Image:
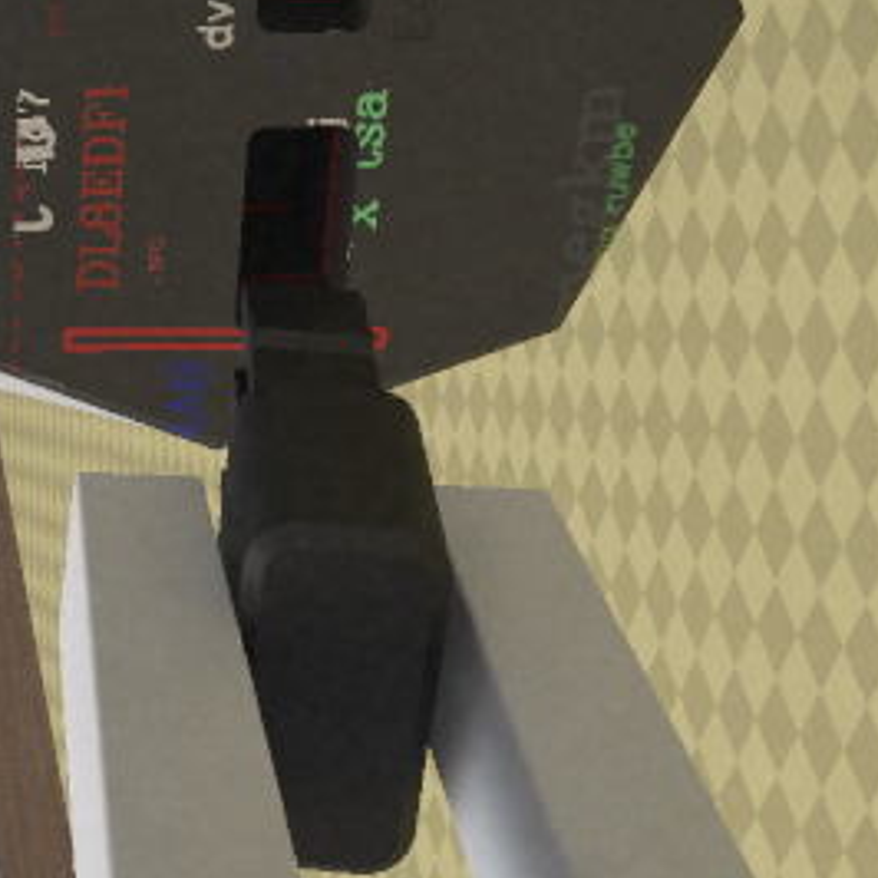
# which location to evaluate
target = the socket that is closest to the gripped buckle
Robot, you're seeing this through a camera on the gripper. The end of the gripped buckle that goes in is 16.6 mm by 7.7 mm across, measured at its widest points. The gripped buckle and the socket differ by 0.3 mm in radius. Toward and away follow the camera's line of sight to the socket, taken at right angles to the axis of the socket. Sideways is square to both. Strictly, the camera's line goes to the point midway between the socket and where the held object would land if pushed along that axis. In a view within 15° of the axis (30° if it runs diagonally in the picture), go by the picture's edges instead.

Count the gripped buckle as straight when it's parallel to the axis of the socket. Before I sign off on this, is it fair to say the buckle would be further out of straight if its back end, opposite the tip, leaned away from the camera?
No
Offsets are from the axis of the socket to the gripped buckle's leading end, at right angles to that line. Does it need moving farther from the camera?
Yes.
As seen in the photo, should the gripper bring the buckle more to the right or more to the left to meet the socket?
It should bring it more to the right.
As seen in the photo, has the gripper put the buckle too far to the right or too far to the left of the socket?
It has put it too far to the left.
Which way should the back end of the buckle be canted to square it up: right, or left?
It should be canted right.
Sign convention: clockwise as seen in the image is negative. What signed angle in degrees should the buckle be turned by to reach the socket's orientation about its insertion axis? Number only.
3
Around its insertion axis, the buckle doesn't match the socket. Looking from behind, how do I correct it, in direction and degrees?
Counter-clockwise by 3°
